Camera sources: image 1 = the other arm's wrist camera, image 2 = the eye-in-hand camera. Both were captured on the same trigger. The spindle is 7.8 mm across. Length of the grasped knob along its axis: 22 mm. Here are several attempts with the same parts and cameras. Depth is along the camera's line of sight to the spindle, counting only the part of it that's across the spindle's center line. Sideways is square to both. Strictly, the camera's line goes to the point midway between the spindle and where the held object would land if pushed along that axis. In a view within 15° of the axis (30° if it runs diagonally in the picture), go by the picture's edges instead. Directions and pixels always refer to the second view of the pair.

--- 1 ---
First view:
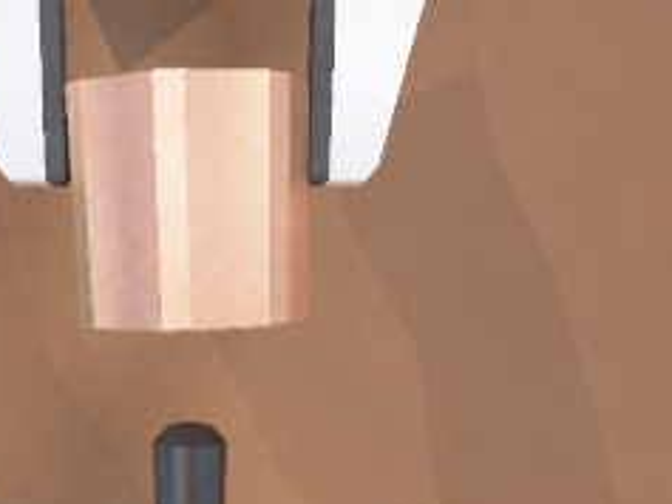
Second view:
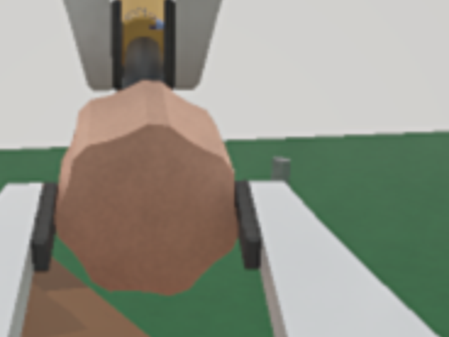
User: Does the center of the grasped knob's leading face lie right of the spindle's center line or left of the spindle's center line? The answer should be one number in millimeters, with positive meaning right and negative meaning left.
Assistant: -0.1
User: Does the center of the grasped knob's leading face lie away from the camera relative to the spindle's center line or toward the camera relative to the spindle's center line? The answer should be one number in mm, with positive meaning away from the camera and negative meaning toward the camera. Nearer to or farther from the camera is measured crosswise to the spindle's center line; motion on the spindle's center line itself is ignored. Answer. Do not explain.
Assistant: 4.4
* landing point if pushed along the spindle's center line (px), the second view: x=143, y=139

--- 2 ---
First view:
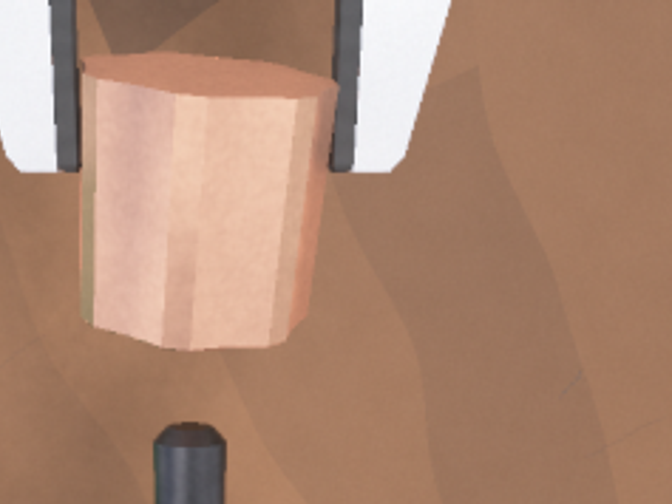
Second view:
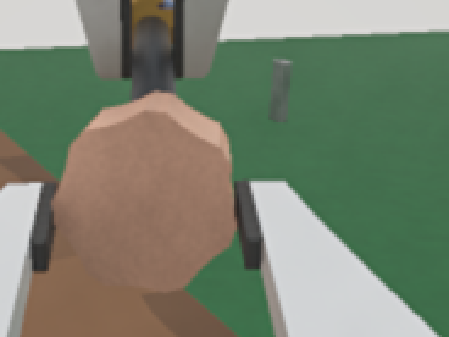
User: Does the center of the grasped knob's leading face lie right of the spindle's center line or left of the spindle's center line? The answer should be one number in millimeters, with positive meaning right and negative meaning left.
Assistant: -0.2
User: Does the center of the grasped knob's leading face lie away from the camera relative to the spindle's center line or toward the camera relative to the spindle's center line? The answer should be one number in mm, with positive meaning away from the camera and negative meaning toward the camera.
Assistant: 4.3
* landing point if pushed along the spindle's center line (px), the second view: x=153, y=142

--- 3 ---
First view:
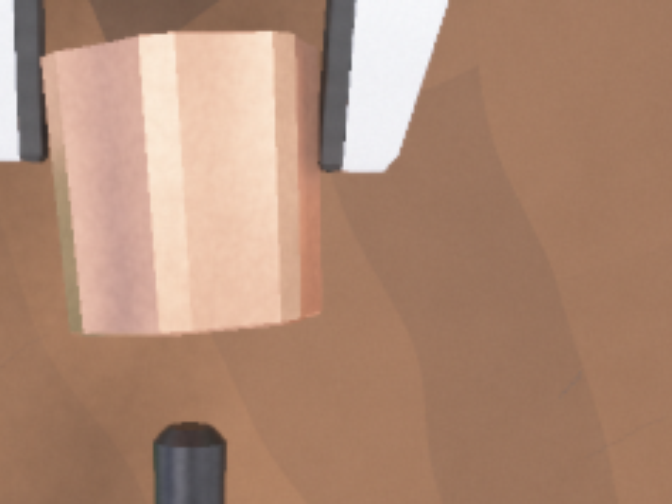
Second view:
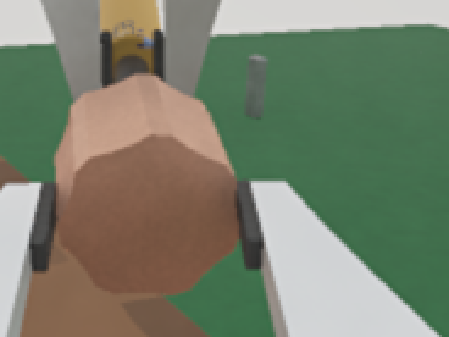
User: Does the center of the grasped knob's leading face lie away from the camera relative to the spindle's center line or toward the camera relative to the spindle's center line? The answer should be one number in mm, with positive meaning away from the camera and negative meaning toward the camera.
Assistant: -7.9
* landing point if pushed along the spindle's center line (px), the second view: x=135, y=122

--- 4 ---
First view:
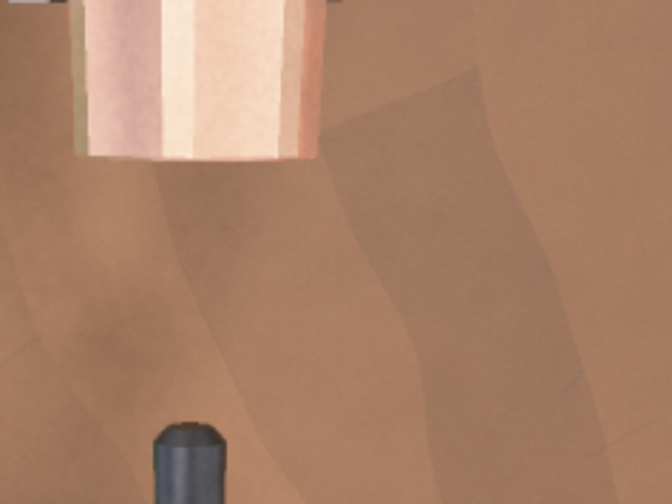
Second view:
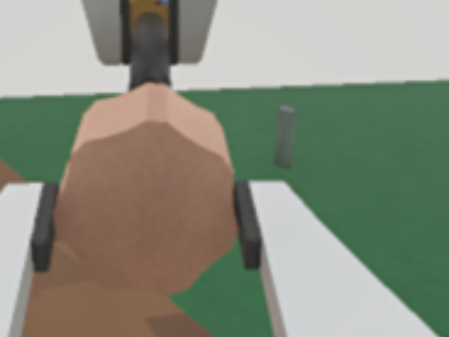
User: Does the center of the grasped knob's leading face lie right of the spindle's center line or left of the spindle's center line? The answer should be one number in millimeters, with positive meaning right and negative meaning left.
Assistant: -0.3
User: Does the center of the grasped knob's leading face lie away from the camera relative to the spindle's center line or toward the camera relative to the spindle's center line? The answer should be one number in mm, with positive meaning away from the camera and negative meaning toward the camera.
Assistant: 3.3
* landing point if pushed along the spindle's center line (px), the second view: x=148, y=109

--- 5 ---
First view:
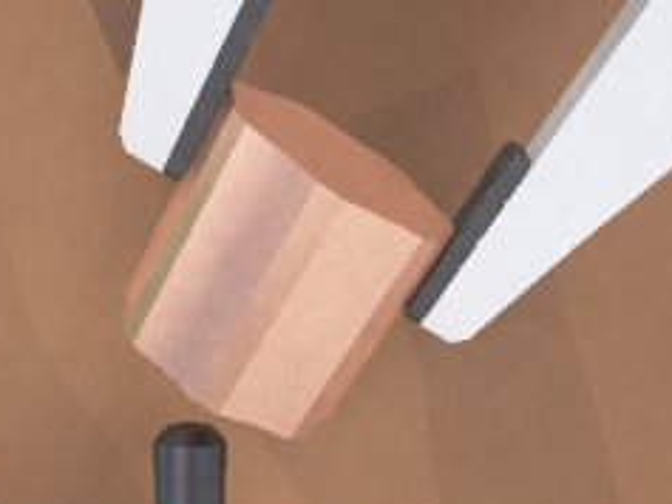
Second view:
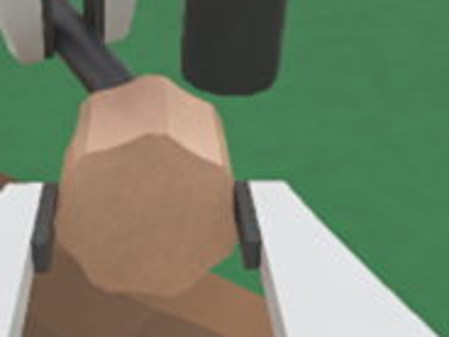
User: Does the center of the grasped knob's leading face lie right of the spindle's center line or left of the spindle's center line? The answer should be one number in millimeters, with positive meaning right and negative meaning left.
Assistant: -2.4
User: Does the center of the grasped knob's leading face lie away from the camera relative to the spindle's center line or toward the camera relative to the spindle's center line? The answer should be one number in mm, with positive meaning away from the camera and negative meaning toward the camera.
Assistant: -2.9
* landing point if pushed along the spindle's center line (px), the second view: x=126, y=126

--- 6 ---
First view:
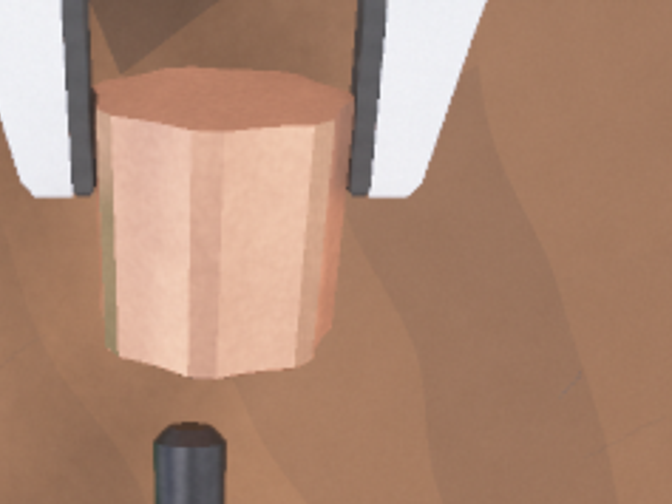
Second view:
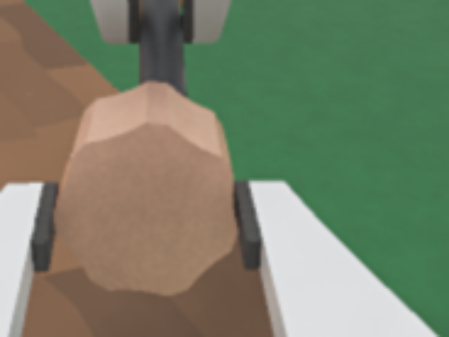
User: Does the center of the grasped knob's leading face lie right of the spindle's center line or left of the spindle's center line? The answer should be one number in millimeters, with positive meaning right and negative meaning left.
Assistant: -2.6
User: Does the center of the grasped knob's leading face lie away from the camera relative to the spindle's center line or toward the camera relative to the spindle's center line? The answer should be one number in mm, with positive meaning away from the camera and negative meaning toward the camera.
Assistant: 2.8
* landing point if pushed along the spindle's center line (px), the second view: x=148, y=125
